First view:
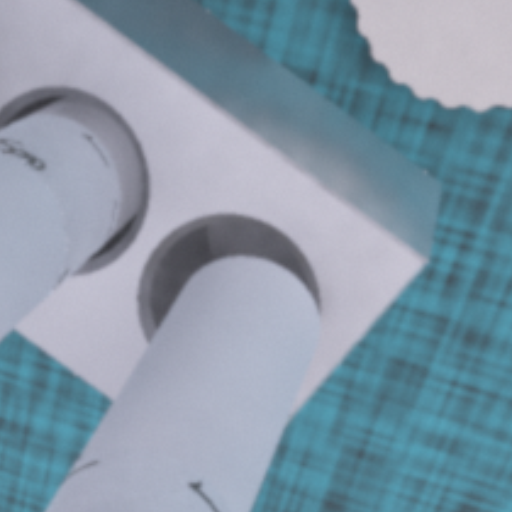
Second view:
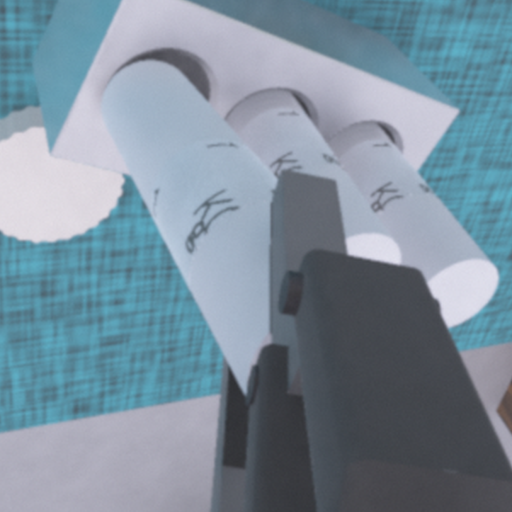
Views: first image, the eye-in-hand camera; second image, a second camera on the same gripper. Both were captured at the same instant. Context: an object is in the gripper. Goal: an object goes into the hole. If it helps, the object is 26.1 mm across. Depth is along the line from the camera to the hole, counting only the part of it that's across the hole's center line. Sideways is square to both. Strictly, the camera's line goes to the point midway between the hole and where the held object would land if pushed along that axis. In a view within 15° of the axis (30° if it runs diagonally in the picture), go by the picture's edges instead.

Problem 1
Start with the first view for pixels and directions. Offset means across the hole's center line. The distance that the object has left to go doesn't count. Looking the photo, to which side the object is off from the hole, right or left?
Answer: Right

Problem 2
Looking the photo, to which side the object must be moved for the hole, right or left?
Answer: Left

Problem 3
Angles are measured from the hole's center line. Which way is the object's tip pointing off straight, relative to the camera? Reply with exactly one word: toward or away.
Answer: toward

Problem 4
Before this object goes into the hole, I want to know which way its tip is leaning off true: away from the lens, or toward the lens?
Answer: Toward the lens

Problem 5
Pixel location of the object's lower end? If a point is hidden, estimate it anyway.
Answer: [248, 320]

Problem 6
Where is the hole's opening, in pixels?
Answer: [226, 306]

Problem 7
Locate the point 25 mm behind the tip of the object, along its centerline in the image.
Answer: [210, 396]

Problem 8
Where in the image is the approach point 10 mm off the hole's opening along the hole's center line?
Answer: [214, 325]

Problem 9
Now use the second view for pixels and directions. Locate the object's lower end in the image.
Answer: [147, 104]

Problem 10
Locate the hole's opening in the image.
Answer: [162, 100]

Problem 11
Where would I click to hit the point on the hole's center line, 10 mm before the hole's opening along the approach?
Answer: [170, 119]

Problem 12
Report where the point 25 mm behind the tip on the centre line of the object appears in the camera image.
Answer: [170, 137]

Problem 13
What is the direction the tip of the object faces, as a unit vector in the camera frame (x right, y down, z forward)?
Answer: [-0.38, -0.39, 0.84]

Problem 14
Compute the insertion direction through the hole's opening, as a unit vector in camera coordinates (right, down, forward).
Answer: [-0.33, -0.56, 0.76]

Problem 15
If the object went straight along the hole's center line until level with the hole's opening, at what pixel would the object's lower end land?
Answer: [145, 99]

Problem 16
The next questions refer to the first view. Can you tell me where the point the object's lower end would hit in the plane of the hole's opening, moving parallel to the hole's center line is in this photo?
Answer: [250, 316]
